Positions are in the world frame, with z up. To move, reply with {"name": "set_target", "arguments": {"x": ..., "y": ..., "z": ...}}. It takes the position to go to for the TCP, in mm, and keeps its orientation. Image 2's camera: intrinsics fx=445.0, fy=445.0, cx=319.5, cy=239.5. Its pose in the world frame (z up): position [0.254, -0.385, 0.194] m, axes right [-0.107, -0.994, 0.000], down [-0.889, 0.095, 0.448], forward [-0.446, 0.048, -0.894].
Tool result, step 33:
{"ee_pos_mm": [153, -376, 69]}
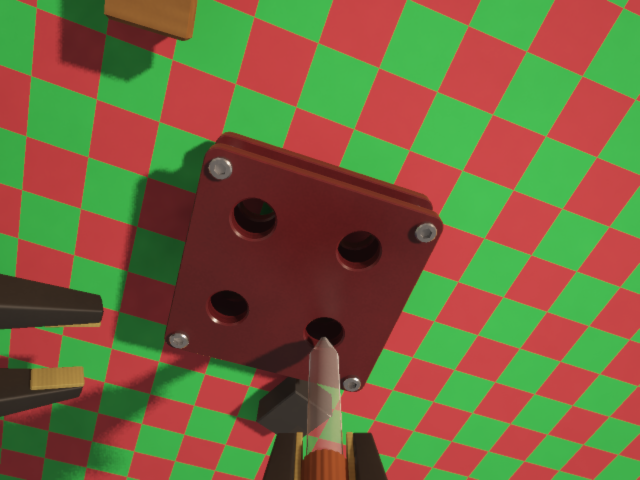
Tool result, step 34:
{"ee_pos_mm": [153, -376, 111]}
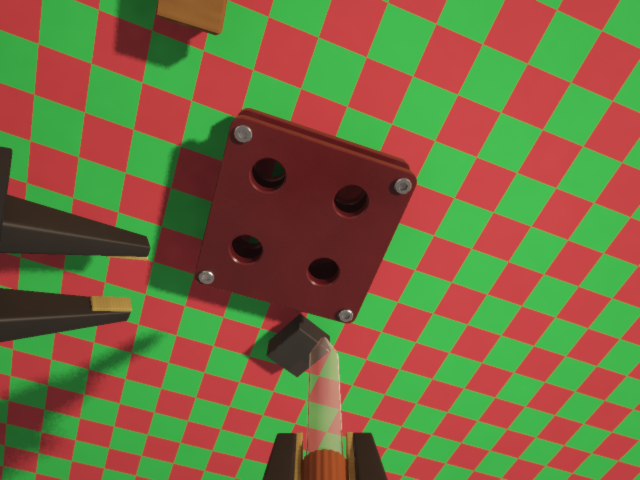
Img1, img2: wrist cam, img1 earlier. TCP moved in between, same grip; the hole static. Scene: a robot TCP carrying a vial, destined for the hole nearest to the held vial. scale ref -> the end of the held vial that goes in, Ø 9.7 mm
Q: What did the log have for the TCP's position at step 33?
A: [153, -376, 69]
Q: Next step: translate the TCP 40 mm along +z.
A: {"name": "set_target", "arguments": {"x": 153, "y": -376, "z": 151}}
